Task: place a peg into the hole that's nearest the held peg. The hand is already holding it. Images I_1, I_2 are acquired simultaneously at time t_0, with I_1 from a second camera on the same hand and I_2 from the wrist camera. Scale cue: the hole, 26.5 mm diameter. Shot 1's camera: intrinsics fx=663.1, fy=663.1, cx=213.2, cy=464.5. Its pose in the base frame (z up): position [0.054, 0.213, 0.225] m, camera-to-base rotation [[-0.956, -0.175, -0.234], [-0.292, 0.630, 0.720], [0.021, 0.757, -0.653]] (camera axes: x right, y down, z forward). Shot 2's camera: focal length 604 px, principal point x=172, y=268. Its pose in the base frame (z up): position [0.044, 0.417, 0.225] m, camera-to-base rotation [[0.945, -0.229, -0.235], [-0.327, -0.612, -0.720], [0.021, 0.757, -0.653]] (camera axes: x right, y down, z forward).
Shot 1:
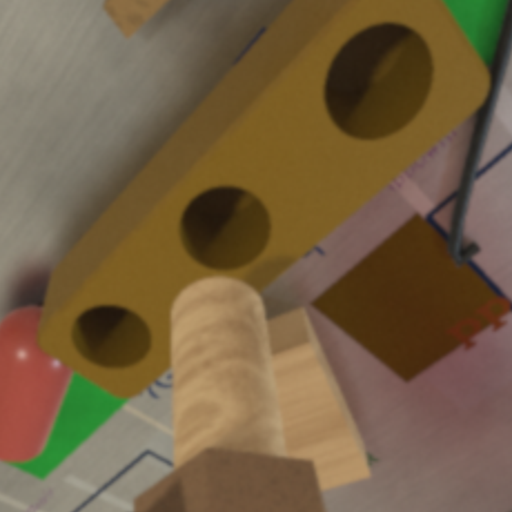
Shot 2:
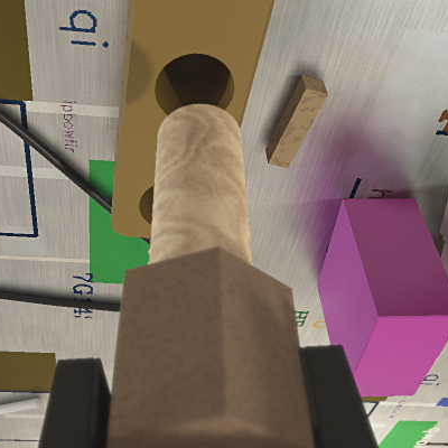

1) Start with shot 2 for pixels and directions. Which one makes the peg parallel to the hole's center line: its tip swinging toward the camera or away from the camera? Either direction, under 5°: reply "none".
none

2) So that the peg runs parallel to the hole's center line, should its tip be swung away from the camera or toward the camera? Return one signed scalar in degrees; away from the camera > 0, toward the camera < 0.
-0.7

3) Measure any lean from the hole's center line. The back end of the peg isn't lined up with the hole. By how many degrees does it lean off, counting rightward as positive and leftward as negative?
-2.5°

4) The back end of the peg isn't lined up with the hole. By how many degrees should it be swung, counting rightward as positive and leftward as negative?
+2.5°

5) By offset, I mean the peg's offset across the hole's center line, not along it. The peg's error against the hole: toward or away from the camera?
Toward

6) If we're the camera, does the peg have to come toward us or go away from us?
away from us
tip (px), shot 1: x=217, y=316
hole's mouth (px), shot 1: x=225, y=230
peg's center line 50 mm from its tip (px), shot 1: x=230, y=466
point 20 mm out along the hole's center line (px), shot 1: x=227, y=269
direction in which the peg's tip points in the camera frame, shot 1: [-0.05, -0.78, 0.63]
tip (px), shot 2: x=199, y=140
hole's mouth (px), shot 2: x=194, y=90
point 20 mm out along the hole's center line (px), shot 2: x=197, y=126
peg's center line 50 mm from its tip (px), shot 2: x=200, y=271
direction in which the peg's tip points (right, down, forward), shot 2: [0.02, -0.75, 0.66]
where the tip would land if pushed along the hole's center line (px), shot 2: x=193, y=75
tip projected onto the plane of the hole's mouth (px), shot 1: x=214, y=245

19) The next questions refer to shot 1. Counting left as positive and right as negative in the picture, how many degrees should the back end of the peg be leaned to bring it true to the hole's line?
1.7°
